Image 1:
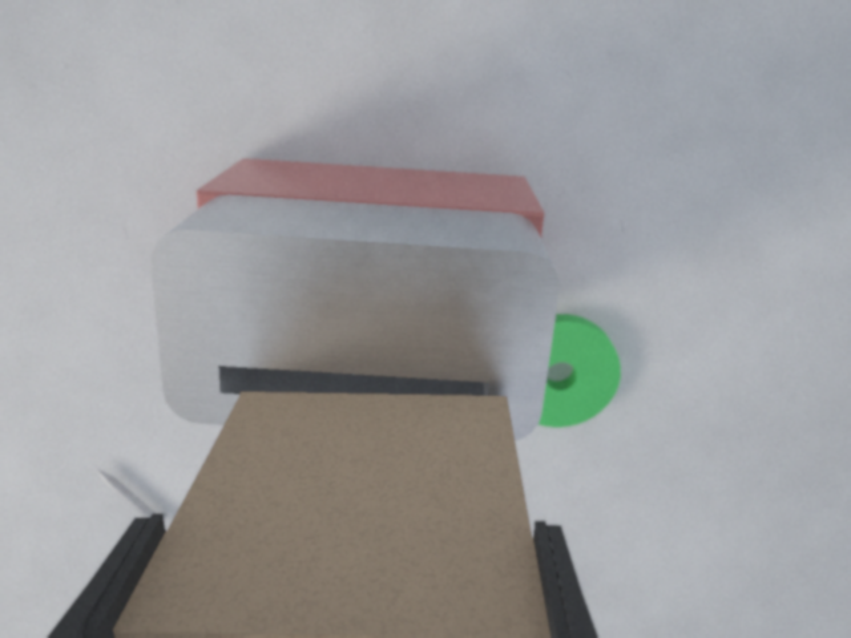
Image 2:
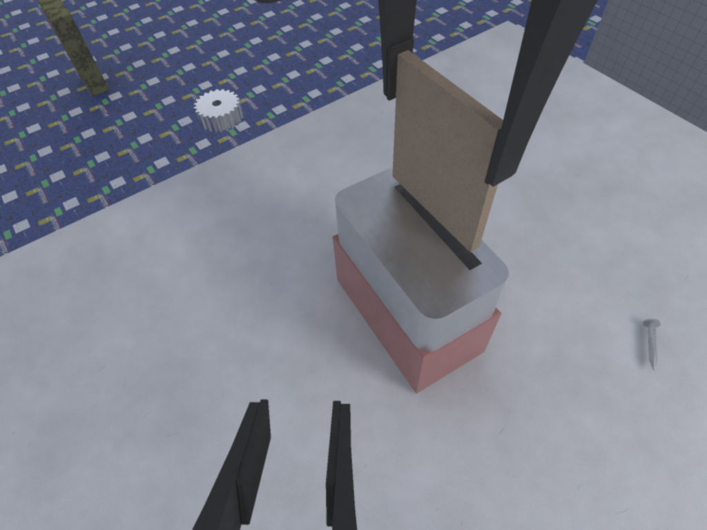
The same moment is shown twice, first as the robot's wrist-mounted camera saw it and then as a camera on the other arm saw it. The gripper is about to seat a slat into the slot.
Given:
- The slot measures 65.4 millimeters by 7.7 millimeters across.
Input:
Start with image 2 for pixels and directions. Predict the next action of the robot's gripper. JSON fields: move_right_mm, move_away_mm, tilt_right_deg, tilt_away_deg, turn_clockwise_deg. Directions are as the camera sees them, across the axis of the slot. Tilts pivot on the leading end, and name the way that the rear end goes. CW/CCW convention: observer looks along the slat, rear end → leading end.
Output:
{"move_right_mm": 2.2, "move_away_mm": -5.3, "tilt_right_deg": 0, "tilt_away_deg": 0, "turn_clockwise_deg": 3}
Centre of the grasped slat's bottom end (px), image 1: [374, 404]
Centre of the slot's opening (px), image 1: [353, 388]
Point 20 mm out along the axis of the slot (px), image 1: [343, 432]
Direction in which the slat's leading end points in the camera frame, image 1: [0.02, -0.39, 0.92]
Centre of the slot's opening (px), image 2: [435, 222]
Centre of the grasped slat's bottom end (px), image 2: [433, 209]
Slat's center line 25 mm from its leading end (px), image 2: [438, 174]
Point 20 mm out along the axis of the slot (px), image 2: [439, 196]
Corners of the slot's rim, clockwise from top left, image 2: [394, 186], [405, 181], [482, 263], [469, 270]
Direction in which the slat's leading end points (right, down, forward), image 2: [0.03, 0.57, 0.82]
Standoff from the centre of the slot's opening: 3.6 mm
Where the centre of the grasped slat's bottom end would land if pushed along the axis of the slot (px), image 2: [432, 214]
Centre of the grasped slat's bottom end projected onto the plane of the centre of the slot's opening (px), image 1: [375, 396]
